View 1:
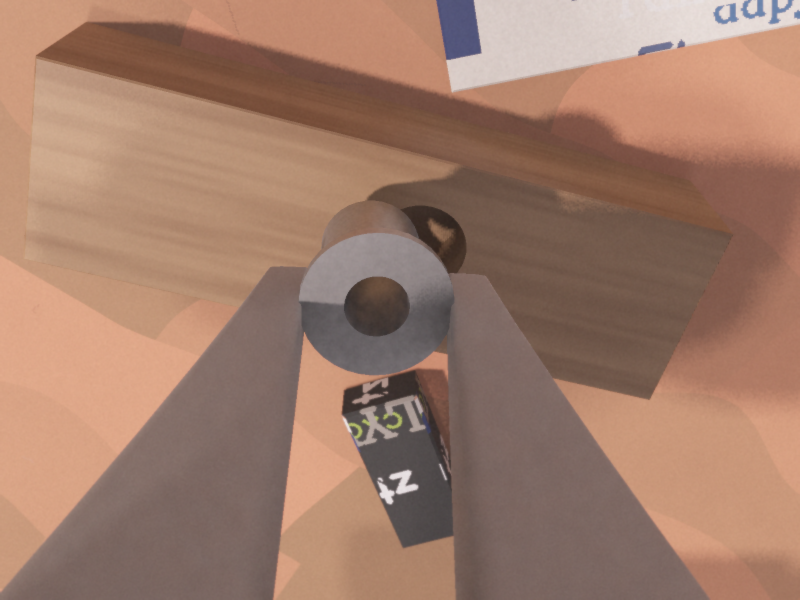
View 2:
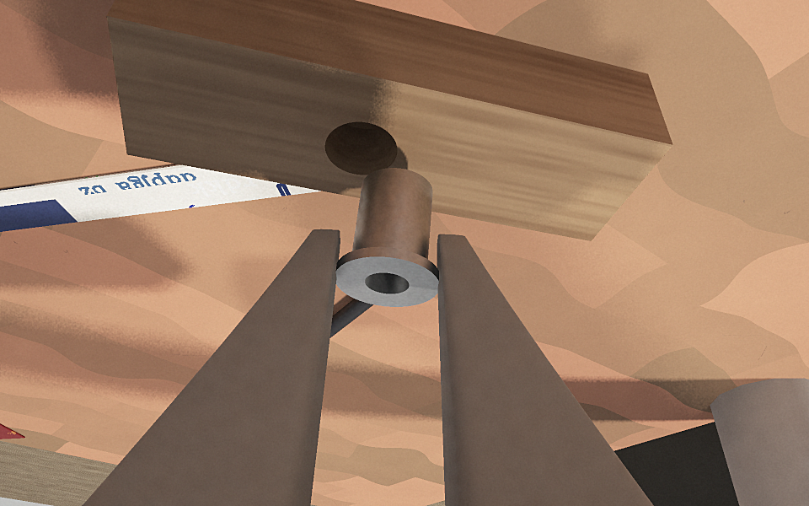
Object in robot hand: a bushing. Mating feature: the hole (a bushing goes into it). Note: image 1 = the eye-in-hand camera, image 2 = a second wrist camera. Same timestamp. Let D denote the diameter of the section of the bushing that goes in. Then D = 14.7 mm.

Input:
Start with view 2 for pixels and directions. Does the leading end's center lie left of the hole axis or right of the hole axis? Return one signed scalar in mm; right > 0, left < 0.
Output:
7.9
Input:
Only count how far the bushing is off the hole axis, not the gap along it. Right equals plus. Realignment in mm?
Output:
-7.9 mm
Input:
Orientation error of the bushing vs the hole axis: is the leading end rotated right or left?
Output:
Right
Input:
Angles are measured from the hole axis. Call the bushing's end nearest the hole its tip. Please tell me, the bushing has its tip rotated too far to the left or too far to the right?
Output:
Too far to the right.
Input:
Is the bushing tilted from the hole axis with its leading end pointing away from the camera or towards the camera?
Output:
Towards
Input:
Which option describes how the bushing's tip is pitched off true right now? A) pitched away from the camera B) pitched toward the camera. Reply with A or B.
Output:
B
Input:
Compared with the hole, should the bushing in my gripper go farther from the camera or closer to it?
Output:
It should go closer to the camera.
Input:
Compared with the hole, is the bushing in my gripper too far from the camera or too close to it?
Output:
It's too far from the camera.
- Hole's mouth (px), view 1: (419, 248)
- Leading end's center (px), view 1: (370, 247)
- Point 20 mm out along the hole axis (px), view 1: (423, 311)
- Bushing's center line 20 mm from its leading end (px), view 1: (376, 301)
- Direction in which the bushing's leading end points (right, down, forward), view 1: [-0.07, -0.40, 0.91]
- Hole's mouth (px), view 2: (361, 149)
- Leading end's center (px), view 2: (397, 190)
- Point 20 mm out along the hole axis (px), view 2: (355, 224)
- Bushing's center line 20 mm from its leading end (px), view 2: (387, 275)
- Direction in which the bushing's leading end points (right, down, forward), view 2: [0.08, -0.86, 0.51]
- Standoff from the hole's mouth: 7.7 mm
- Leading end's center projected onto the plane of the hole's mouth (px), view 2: (398, 163)
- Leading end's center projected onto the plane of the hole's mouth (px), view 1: (371, 226)
